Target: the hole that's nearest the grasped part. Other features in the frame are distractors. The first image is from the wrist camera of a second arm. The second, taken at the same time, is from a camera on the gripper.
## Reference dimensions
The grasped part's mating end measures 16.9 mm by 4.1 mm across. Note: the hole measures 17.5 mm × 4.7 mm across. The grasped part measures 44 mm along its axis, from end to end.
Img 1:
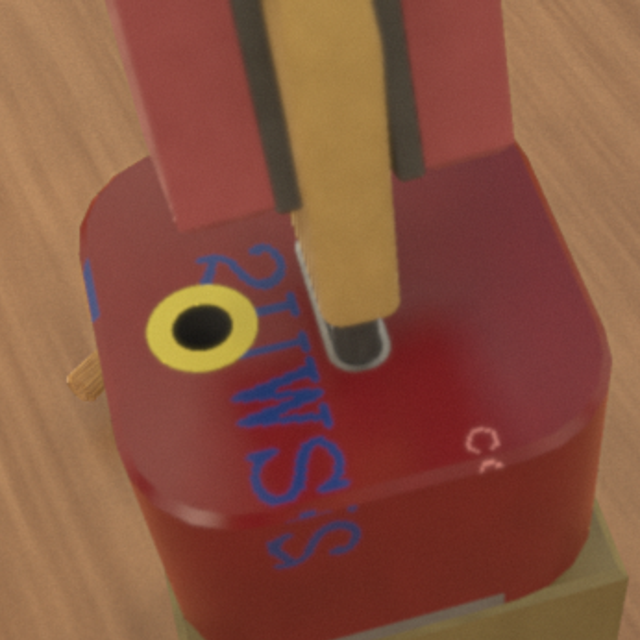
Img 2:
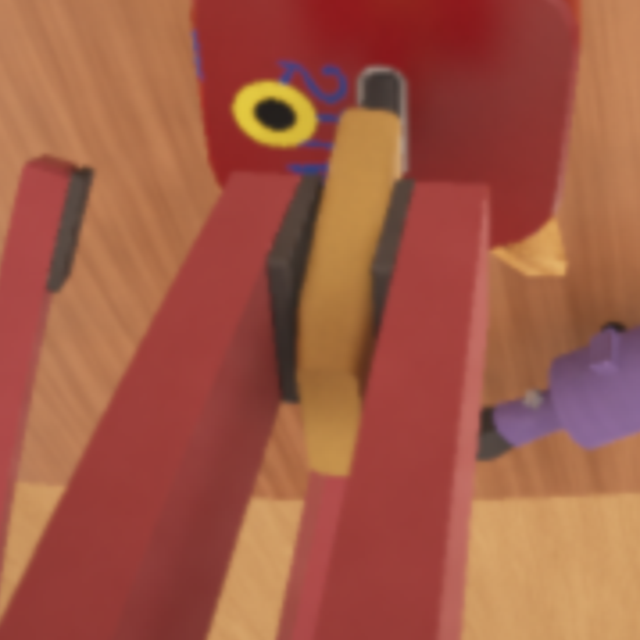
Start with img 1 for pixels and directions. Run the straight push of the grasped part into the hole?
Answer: Yes. It's lined up and straight, so guide it straight in.

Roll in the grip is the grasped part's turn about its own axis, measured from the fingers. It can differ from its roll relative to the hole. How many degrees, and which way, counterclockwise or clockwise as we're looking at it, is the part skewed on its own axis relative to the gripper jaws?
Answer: 3 degrees clockwise

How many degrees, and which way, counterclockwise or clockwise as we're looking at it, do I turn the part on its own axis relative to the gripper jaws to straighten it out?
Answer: 3 degrees counterclockwise
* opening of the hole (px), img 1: (341, 295)
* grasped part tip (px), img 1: (342, 295)
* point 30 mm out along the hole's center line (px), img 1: (310, 52)
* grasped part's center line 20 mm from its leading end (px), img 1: (323, 144)
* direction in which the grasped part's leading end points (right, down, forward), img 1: [-0.01, 0.55, 0.83]
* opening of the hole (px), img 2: (382, 125)
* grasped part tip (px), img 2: (382, 127)
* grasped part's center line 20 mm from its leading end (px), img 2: (361, 246)
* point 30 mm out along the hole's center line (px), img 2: (349, 312)
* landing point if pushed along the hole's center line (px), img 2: (382, 126)
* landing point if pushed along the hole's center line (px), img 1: (342, 296)
